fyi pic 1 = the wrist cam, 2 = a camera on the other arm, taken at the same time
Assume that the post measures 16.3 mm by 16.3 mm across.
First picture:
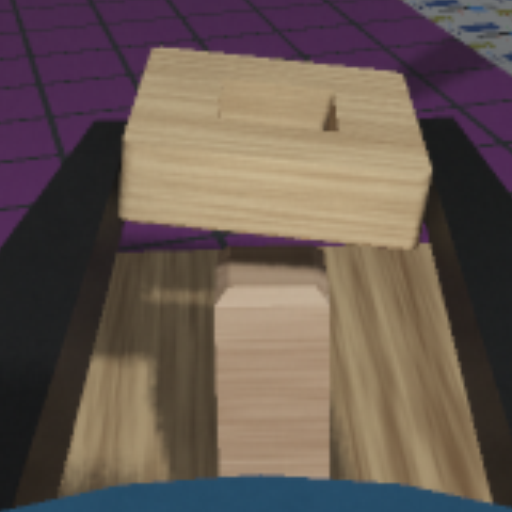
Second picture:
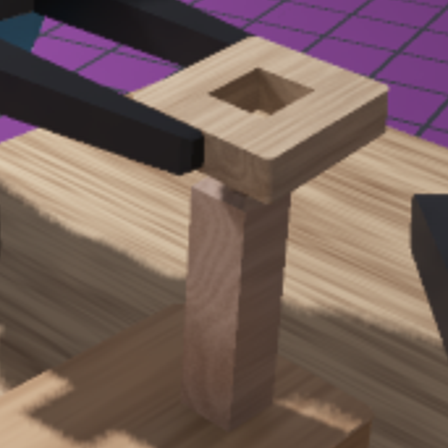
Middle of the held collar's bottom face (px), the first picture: (269, 173)
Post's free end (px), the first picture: (271, 265)
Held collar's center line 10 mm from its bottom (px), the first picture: (277, 110)
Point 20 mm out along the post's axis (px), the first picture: (269, 139)
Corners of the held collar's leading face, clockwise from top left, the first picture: (147, 110), (392, 136), (421, 252), (115, 221)
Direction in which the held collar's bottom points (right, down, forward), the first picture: [-0.11, 0.94, 0.32]
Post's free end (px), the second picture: (242, 179)
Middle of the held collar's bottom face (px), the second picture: (261, 136)
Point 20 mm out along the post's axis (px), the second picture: (247, 99)
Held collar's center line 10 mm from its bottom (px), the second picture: (260, 96)
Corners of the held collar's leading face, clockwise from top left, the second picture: (133, 140), (254, 76), (389, 131), (269, 207)
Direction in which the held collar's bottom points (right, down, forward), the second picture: [0.04, 0.86, 0.51]
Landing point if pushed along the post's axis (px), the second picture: (257, 186)
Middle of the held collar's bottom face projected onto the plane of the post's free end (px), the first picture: (270, 250)
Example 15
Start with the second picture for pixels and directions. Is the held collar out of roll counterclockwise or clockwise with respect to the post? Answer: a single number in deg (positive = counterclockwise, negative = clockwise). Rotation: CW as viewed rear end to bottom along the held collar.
-1
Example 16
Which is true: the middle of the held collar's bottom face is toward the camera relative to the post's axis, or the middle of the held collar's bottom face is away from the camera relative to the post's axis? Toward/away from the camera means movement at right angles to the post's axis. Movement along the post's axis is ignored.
Toward
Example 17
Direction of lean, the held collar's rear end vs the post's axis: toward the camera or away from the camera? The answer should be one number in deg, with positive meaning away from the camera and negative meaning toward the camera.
-6
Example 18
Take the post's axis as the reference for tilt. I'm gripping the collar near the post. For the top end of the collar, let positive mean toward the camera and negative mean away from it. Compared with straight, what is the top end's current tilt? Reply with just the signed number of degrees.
6
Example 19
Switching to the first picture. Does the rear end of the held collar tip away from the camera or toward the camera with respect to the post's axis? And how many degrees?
0°
